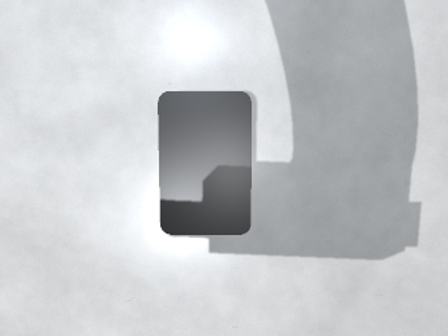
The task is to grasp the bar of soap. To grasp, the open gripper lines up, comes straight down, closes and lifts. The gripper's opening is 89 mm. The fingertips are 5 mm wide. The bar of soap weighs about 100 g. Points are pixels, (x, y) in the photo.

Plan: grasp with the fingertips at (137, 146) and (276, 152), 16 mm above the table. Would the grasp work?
Yes
